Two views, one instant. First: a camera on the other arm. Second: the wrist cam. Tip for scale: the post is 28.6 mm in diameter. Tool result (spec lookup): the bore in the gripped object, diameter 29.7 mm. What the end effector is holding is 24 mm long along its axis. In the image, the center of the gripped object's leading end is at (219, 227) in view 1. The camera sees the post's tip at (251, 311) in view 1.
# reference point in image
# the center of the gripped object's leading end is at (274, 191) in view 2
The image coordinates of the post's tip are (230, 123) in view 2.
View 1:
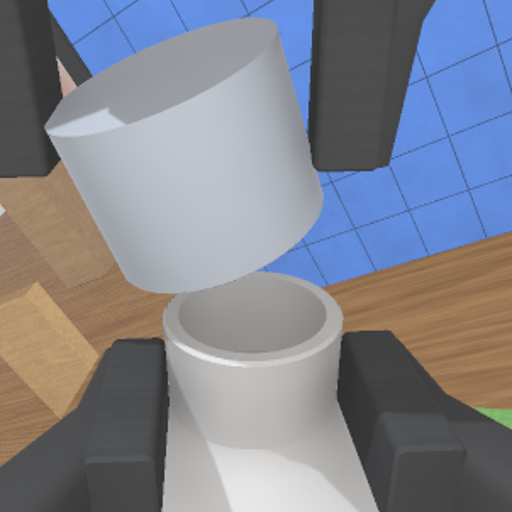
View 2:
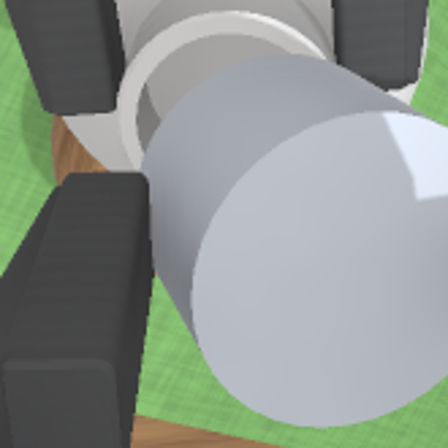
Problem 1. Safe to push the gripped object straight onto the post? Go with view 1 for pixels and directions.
Not yet. Tilt the gripped object's tail end 18° to the right and 6° further from the camera, pivoting on its leading end. Move the gripped object 4.9 mm to the right and 3.0 mm nearer to the camera. Then slide it straight on.
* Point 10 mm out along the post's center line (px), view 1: (251, 253)
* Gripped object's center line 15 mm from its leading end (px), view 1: (182, 135)
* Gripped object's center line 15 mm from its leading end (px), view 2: (323, 242)
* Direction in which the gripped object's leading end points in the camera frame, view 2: [-0.32, -0.34, 0.88]
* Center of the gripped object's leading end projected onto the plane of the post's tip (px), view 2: (270, 144)
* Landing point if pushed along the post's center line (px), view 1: (221, 302)
